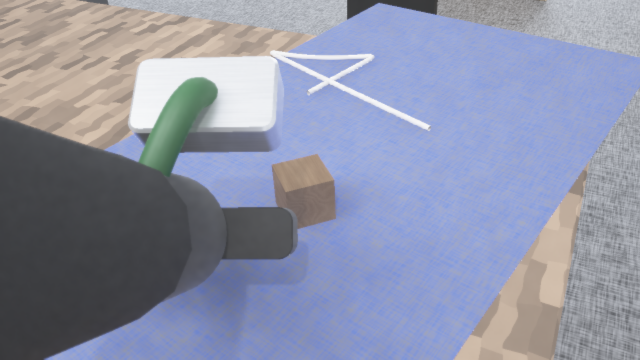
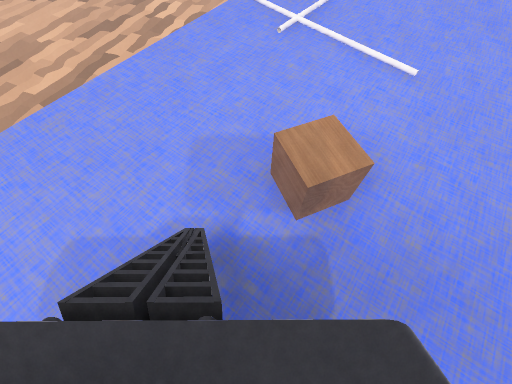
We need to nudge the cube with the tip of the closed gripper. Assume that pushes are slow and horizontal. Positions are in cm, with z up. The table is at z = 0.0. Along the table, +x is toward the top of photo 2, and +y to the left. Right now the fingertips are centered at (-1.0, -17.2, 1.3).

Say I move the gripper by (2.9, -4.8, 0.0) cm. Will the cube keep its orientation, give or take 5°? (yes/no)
yes

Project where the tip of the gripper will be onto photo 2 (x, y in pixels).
(294, 183)

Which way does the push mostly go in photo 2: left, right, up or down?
right
